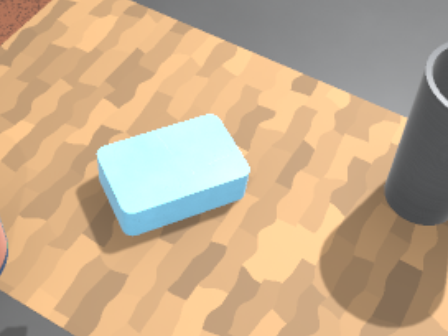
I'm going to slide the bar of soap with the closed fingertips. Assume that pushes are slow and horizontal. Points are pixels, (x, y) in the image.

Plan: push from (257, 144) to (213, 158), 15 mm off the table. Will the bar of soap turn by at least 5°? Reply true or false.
false
